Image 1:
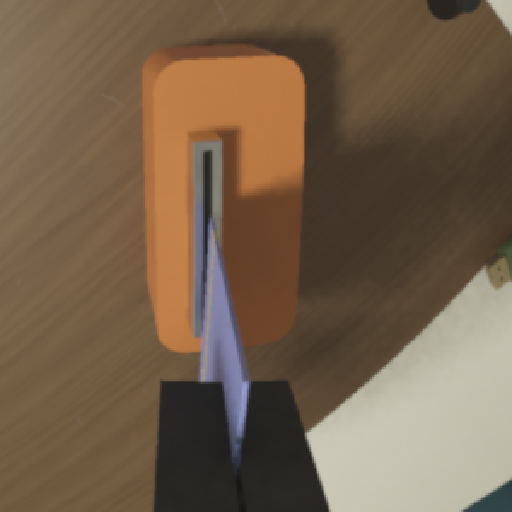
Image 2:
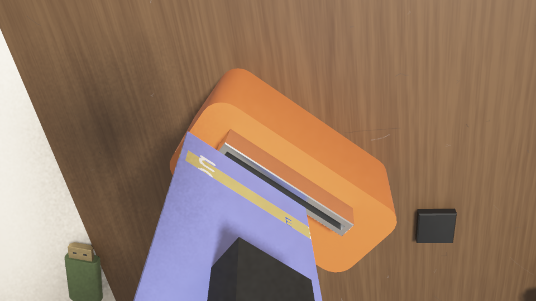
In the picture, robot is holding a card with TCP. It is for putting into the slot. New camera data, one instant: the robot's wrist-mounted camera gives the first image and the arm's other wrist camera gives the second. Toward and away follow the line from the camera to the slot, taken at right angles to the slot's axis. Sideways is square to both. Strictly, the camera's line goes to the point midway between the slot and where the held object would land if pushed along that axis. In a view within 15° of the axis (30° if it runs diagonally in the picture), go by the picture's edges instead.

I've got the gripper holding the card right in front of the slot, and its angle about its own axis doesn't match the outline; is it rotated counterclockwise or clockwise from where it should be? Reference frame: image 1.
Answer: It's rotated 3° clockwise from where it should be.

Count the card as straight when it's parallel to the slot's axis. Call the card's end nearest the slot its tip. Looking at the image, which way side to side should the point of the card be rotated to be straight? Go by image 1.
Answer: Left

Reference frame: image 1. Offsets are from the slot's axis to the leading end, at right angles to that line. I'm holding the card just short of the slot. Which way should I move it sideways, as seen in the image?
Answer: Right.

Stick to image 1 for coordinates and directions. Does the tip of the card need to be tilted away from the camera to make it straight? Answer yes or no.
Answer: no

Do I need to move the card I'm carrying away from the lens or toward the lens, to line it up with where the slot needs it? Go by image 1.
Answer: I need to move it toward the lens.

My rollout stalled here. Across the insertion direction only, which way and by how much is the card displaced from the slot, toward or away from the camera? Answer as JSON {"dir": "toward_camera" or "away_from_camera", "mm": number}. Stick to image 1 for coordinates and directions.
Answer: {"dir": "away_from_camera", "mm": 16.0}

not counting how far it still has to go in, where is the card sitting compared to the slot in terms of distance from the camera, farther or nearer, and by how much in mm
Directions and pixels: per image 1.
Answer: farther, 16.0 mm
